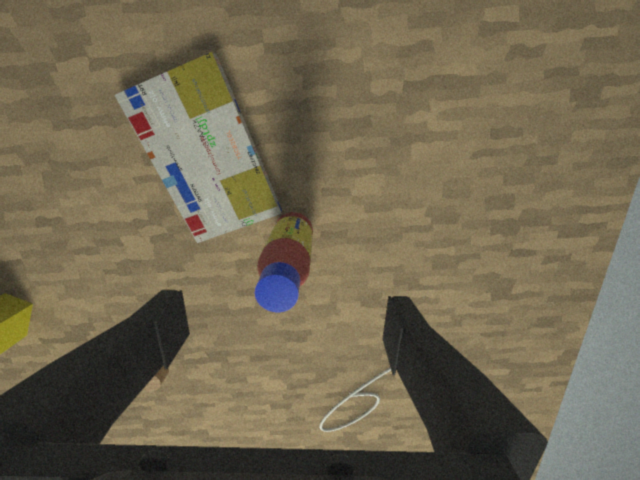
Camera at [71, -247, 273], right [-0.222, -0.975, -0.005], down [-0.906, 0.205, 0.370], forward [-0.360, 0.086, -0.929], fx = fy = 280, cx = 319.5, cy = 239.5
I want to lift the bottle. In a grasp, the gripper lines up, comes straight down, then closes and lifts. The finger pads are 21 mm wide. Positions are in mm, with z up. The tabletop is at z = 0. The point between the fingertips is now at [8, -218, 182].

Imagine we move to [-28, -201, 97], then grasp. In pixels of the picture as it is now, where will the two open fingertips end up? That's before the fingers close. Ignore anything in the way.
[236, 284] and [343, 287]

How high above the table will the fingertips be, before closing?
97 mm

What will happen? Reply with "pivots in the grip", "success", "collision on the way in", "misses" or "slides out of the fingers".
success
